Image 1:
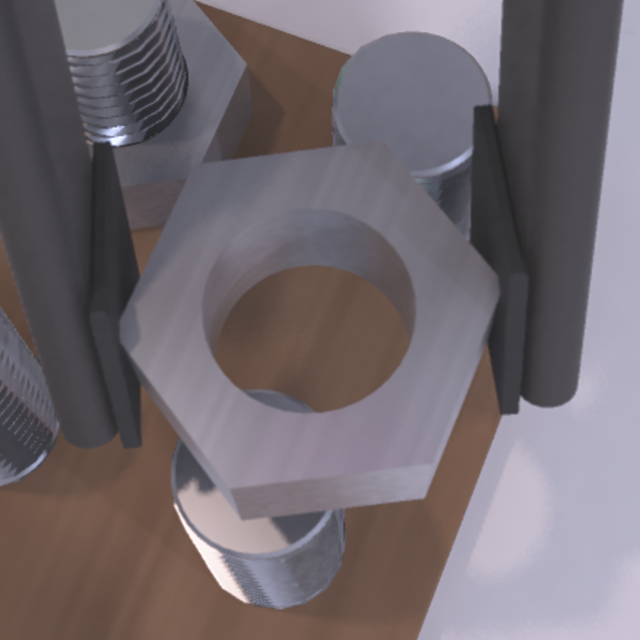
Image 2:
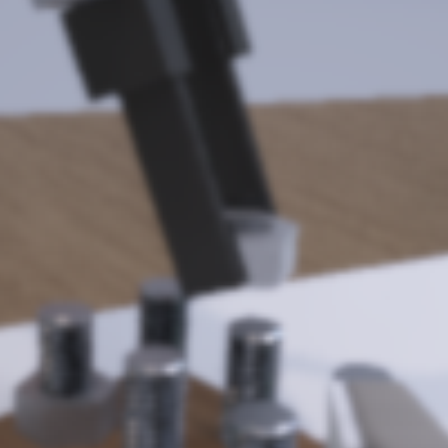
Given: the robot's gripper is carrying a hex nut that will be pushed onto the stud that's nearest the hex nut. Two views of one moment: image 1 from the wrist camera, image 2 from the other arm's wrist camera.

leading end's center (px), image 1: [313, 357]
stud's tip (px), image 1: [255, 471]
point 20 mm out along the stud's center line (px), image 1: [243, 431]
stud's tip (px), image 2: [255, 326]
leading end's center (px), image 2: [242, 272]
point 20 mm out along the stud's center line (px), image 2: [258, 270]
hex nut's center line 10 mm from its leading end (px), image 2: [243, 244]
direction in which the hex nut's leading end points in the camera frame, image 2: [-0.06, 0.91, 0.41]
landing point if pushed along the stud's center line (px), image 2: [239, 315]
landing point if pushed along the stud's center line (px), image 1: [316, 394]

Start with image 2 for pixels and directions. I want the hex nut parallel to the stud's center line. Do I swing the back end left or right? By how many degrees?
0°

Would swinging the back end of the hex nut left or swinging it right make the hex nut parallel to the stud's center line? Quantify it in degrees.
0°

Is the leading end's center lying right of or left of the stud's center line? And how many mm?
6 mm left

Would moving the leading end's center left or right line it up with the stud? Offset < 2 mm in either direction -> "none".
right

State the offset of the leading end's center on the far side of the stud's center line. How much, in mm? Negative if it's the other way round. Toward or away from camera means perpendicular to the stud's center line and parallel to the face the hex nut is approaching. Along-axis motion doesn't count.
+10
